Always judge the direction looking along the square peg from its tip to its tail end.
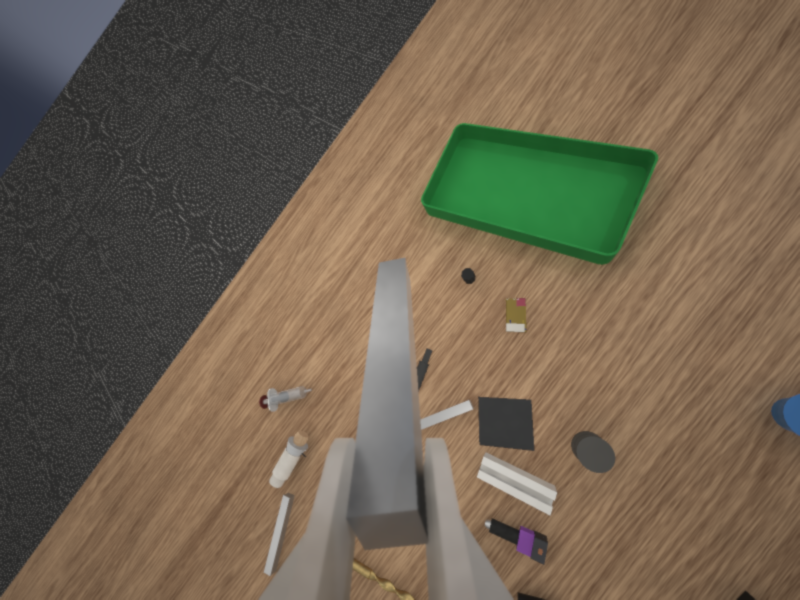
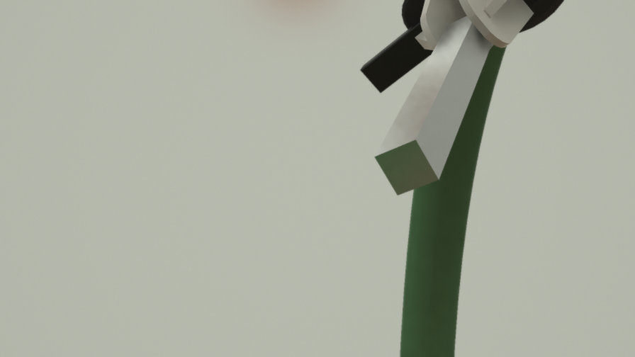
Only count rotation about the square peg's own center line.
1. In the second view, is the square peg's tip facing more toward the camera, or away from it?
Toward
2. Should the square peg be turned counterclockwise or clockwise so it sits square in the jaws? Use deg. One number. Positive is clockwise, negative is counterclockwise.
-12
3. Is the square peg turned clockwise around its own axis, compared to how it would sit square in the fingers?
Yes
